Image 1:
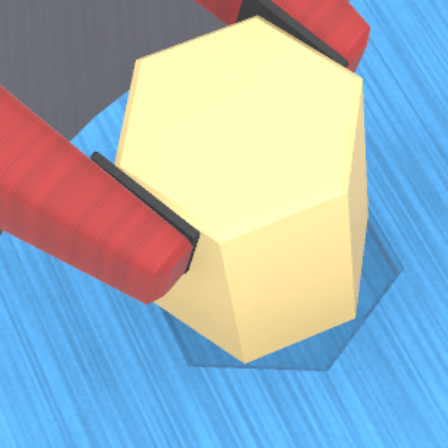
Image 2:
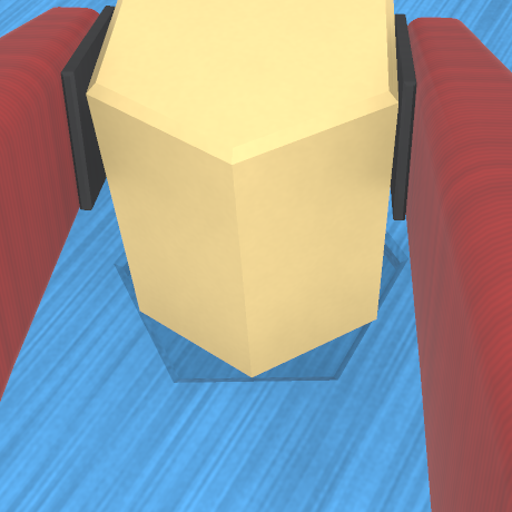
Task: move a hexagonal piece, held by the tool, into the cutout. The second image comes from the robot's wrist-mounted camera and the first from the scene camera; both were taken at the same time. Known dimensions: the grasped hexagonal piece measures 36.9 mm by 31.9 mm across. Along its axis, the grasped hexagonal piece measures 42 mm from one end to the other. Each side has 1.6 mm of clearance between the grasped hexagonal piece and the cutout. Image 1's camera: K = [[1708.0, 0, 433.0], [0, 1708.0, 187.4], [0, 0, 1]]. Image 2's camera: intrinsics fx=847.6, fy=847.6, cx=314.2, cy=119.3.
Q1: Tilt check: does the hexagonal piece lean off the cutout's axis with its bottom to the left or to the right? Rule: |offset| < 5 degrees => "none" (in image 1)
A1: none
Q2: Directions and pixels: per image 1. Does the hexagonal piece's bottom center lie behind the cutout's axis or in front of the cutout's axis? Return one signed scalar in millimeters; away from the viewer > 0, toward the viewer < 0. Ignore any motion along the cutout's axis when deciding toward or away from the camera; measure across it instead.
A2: 0.4
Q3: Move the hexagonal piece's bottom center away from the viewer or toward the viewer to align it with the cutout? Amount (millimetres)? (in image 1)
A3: toward, 0.4 mm
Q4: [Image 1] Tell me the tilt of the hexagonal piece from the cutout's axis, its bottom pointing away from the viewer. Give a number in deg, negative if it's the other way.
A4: 2.9
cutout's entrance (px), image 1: (269, 263)
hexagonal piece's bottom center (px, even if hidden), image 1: (261, 259)
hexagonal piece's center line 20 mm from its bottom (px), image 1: (251, 198)
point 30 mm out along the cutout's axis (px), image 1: (250, 160)
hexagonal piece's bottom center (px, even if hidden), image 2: (263, 263)
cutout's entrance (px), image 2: (260, 261)
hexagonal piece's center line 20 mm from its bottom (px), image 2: (257, 169)
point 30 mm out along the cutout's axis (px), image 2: (244, 119)
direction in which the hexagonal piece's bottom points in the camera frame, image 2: [0.00, 0.72, 0.70]
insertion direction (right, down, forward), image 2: [0.02, 0.68, 0.73]
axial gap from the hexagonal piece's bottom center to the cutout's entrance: 1.0 mm
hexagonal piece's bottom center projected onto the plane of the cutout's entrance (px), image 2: (264, 267)
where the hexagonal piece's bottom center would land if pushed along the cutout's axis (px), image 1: (262, 262)
